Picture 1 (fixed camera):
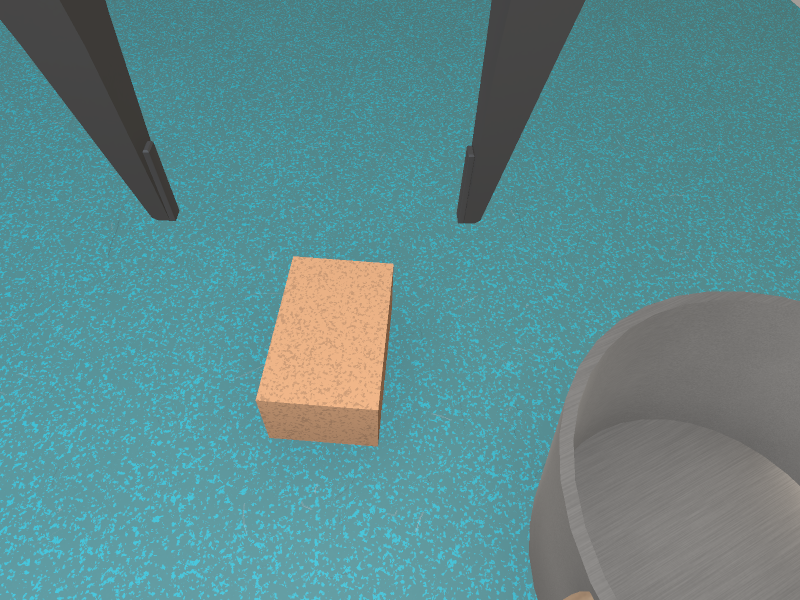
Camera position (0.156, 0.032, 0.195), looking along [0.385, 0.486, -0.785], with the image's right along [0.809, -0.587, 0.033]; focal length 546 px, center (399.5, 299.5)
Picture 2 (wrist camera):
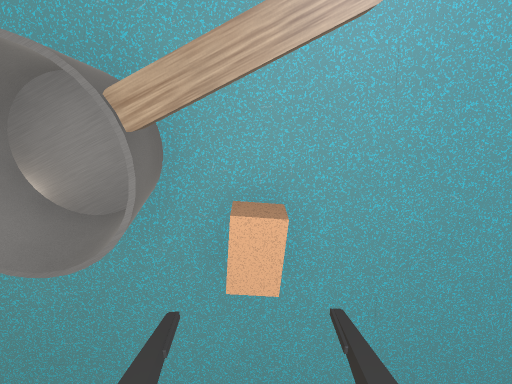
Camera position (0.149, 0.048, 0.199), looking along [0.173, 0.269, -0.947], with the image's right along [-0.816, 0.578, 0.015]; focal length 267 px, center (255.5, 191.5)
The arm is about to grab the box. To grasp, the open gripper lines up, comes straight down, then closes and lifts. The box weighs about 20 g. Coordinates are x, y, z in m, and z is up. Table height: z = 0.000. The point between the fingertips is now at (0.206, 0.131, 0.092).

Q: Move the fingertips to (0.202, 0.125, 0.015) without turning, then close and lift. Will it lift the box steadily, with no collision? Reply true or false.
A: true

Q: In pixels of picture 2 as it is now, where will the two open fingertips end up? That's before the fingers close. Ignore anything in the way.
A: (205, 231) and (302, 229)
